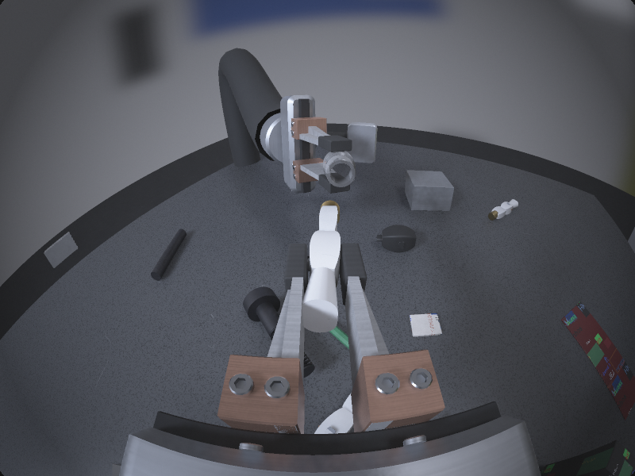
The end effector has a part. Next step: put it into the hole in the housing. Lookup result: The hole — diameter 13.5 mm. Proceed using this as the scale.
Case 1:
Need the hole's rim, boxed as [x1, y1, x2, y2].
[330, 163, 352, 184]

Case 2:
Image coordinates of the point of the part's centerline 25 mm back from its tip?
x=328, y=227

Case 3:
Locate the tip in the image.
x=330, y=208

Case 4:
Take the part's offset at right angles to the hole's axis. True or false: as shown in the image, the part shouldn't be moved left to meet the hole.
True

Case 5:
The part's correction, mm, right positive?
10 mm

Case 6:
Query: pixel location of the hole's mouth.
x=341, y=173

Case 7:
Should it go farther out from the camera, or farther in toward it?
Farther in toward the camera, 20 mm.

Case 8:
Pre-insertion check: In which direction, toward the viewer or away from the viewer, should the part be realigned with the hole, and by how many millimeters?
Toward the viewer, 20 mm

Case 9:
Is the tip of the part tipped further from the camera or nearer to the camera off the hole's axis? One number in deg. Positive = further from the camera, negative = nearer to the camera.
3

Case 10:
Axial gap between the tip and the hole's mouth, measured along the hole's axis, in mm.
6 mm

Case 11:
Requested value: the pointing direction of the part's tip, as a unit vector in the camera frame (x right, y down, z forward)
[0.09, -0.50, 0.86]

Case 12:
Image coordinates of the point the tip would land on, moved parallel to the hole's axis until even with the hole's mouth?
x=329, y=205

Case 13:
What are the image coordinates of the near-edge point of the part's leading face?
x=328, y=200

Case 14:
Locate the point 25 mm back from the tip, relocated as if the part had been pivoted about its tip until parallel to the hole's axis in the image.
x=332, y=229
